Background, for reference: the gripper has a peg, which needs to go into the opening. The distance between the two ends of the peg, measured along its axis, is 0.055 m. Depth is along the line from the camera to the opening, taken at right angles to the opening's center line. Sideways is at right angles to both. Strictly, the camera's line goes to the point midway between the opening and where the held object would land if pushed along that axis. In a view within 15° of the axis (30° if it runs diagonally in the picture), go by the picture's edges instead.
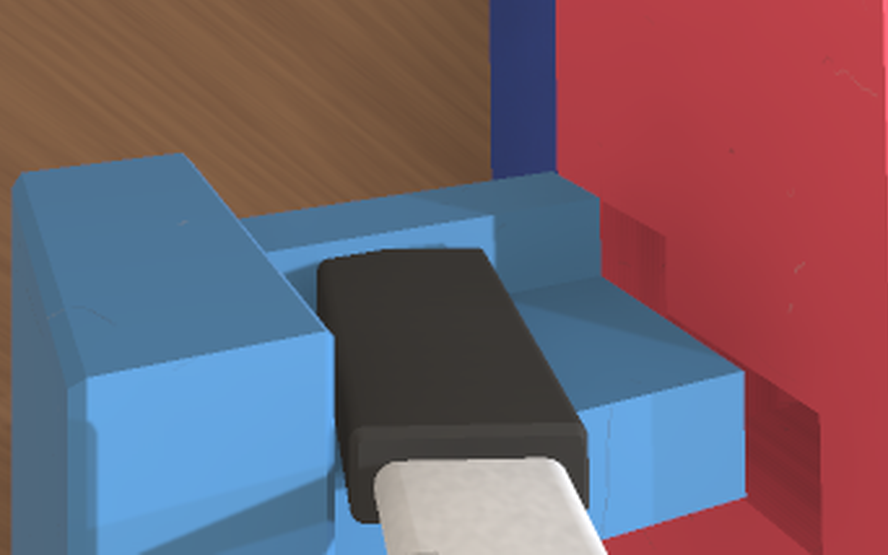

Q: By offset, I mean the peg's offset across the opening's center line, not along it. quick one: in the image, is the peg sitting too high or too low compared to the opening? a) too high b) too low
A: a
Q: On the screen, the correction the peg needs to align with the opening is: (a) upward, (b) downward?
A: (b) downward
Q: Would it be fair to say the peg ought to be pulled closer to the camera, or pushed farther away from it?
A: pushed
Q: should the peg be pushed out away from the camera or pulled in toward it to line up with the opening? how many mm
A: pushed out away from the camera, 3 mm
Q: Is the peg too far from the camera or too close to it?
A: Too close to the camera, by 3 mm.
